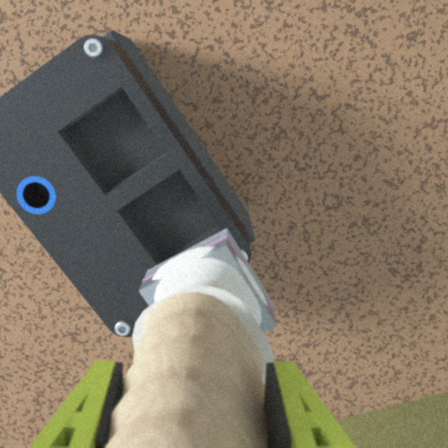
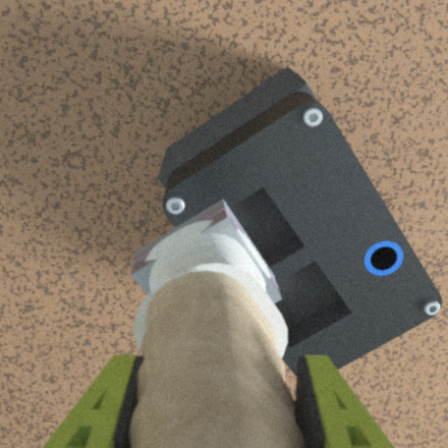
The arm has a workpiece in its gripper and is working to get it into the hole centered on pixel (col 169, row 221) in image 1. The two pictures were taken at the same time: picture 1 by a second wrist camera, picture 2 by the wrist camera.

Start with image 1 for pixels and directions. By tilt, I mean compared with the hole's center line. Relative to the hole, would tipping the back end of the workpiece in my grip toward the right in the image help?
Yes

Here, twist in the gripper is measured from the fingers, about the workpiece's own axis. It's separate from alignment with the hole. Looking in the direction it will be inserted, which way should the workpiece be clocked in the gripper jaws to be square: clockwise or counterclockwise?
Clockwise

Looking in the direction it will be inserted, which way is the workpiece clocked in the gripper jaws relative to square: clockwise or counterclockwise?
Counterclockwise

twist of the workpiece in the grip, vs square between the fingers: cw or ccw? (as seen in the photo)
ccw

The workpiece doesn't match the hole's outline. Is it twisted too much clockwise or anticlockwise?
clockwise

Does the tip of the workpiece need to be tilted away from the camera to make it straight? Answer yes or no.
yes

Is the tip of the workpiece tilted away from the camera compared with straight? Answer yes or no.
no

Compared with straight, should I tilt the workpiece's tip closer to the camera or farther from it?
Farther from the camera.

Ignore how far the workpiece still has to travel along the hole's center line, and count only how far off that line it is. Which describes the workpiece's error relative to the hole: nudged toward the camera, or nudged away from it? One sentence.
It's nudged away from the camera.

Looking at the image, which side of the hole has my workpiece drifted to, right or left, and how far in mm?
Right, 17.2 mm

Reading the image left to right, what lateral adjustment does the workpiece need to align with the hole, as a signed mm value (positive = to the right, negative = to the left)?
-17.2 mm
